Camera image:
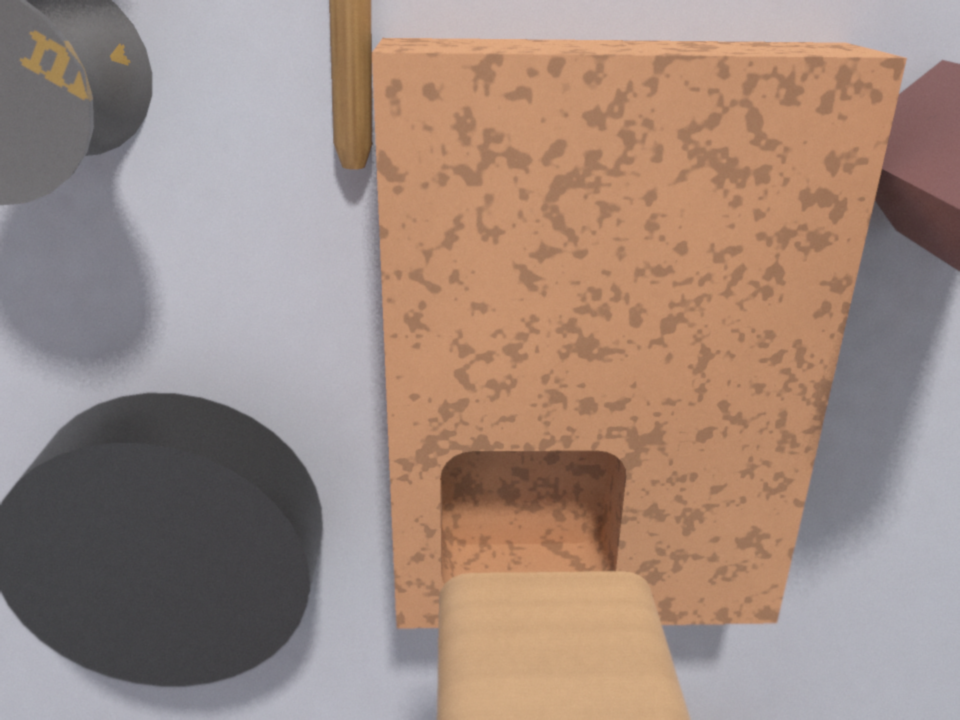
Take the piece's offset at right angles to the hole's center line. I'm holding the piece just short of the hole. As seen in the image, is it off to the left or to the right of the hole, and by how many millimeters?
To the left, 0.8 mm
